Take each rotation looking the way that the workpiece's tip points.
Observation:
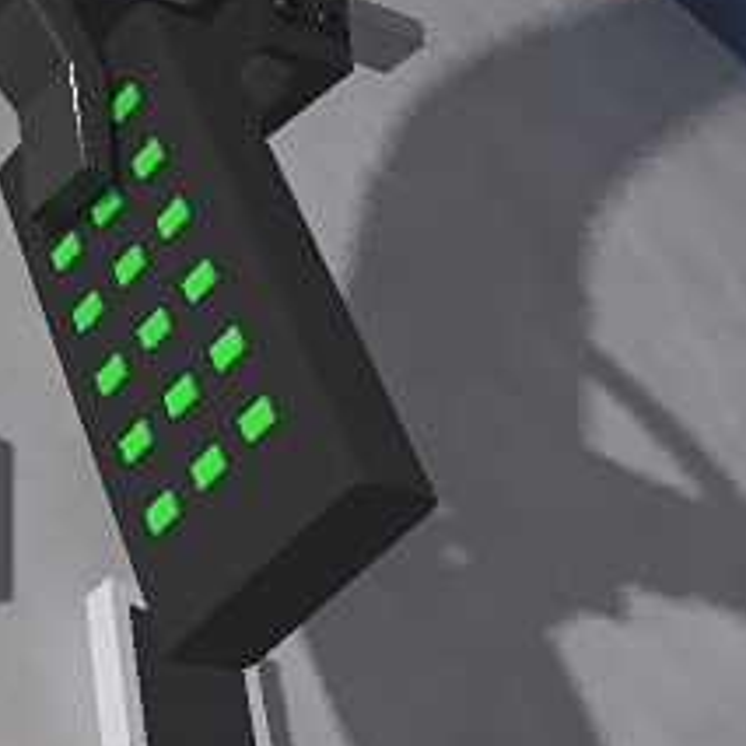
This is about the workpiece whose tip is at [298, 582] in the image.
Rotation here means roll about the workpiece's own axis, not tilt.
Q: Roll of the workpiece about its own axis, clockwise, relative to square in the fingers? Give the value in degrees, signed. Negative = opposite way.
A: -8.2
